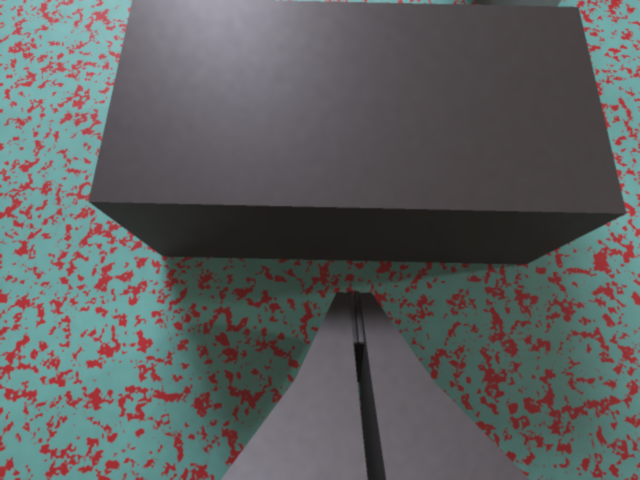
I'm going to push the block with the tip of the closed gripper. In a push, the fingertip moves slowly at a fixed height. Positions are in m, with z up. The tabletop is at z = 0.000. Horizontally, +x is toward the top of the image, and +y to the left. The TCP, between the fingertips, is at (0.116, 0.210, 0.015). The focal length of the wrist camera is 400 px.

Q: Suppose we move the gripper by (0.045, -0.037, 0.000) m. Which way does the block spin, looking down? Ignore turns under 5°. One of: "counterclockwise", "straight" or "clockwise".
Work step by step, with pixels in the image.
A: The push goes from (352, 310) to (461, 175).
In the image, it goes mostly up.
The center of mass is at (349, 144). Projected to the push's height, it's at (347, 157).
The push's line passes right of the center of mass.
Pushing up, right of the center of mass, turns it counterclockwise.
Answer: counterclockwise
